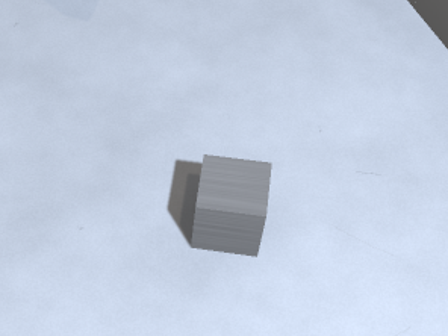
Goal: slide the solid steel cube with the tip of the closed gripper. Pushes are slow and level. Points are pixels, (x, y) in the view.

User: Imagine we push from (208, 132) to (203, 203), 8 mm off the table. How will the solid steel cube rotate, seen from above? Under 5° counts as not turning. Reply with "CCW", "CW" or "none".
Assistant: CCW
